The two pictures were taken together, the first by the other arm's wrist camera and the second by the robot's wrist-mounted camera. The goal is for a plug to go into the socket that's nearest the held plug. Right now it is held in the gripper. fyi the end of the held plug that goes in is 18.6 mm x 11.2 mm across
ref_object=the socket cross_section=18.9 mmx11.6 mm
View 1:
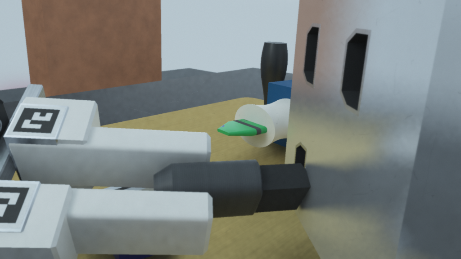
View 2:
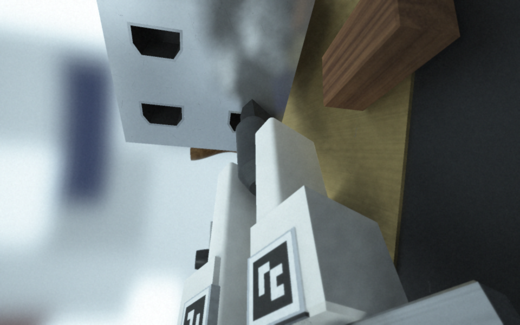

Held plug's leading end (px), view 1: (300, 185)
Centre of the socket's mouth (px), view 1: (299, 169)
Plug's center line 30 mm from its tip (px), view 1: (220, 190)
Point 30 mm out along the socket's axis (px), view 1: (220, 169)
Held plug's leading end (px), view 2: (256, 116)
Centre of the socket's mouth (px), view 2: (247, 123)
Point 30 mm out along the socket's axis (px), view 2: (249, 163)
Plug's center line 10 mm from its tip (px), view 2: (258, 127)
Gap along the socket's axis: 0.001 m
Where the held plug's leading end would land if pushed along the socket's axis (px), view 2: (256, 116)
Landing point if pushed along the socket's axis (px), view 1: (302, 185)

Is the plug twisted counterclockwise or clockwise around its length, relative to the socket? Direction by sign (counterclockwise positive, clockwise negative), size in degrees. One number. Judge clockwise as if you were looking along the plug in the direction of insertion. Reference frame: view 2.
-37

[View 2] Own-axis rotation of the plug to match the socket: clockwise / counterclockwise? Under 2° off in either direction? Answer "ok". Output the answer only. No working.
Counterclockwise

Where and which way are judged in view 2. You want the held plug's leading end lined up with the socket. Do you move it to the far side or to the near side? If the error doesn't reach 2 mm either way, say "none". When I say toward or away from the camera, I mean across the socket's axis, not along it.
Far side

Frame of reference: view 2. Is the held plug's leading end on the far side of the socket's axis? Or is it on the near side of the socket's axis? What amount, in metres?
Near side, 0.004 m

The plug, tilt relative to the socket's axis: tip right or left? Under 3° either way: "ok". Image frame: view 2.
ok

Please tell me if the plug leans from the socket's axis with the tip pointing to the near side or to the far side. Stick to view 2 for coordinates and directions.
Far side

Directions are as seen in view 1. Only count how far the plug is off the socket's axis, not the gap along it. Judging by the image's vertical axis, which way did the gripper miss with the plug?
Down

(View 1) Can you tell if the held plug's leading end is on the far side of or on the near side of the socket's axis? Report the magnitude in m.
Near side, 0.003 m

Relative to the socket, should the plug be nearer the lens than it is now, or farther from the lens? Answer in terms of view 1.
Farther
